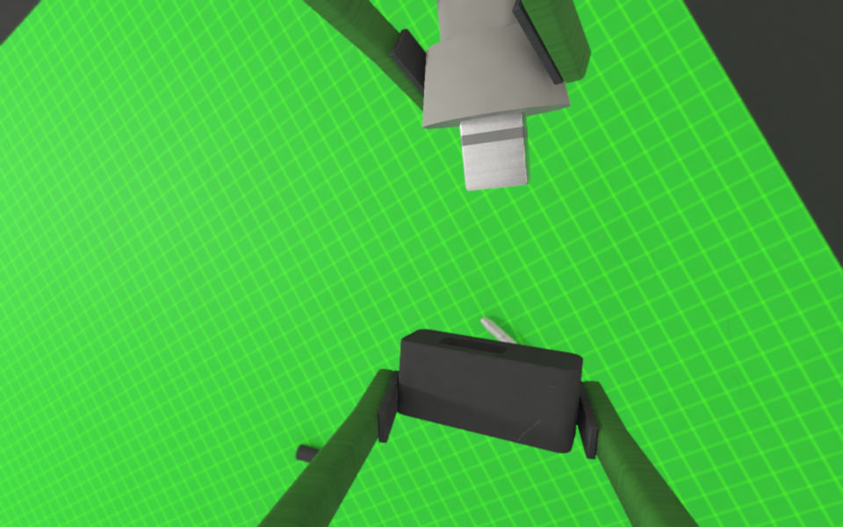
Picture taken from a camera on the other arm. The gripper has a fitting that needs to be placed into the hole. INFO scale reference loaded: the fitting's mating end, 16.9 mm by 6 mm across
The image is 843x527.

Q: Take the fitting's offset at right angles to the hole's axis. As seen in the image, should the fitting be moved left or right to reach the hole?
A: Left
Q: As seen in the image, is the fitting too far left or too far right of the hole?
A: Too far right
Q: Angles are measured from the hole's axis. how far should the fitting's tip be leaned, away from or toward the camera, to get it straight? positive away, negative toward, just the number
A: -4°
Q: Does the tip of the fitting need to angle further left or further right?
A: Further left
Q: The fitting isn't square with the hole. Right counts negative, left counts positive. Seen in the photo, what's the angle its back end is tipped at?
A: 9°
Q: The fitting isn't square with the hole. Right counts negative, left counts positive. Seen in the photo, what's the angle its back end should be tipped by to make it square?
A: -9°
